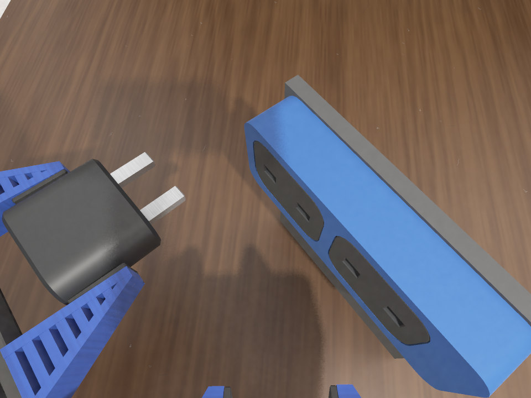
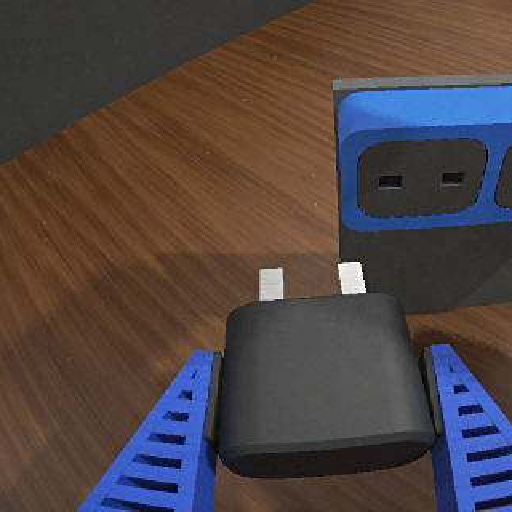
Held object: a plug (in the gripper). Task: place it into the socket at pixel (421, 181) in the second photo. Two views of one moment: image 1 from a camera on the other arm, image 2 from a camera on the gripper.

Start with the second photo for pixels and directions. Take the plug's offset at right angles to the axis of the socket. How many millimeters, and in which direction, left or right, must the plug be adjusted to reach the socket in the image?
37.3 mm, right
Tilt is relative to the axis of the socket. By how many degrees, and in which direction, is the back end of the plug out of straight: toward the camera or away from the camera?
4°, toward the camera
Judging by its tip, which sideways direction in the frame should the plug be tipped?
Right
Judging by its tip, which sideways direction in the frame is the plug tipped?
Left
